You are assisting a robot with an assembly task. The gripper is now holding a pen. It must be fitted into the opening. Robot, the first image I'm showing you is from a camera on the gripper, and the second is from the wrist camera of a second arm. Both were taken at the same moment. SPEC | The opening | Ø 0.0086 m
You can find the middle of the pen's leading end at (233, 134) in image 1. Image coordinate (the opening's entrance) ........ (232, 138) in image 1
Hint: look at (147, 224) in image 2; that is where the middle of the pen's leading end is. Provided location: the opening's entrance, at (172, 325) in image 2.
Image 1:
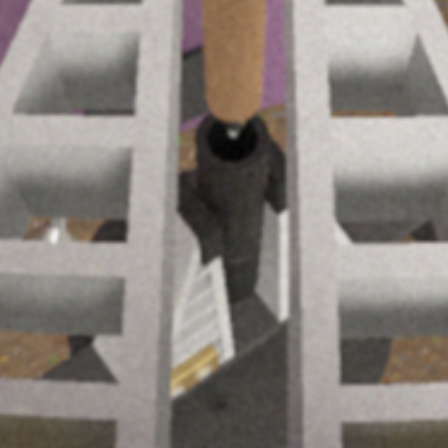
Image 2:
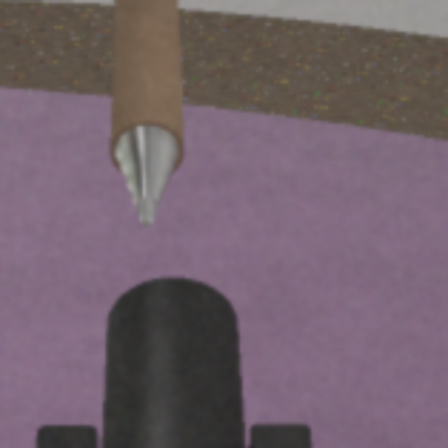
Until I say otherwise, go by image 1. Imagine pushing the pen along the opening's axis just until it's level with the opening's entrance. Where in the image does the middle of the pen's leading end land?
(233, 162)

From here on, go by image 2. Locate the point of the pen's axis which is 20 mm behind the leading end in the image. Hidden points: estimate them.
(147, 117)

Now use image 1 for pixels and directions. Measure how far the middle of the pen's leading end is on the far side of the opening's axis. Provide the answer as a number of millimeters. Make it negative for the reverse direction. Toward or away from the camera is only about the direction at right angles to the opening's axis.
-4.3

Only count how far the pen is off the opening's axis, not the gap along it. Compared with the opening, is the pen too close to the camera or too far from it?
Too close

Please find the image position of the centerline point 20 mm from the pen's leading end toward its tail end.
(234, 74)

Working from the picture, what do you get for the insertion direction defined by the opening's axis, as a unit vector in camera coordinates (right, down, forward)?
[0.03, 0.56, 0.83]

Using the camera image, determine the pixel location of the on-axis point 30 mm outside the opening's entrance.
(232, 51)

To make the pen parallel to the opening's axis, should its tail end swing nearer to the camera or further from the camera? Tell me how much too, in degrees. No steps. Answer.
0°

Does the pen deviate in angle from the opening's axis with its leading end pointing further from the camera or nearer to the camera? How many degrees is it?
0°

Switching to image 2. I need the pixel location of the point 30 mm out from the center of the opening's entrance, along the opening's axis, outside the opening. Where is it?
(169, 149)

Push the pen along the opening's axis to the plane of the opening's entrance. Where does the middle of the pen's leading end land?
(146, 296)

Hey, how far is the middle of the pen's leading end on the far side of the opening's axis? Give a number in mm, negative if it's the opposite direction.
-3.5

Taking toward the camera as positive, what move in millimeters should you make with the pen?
-3.5 mm
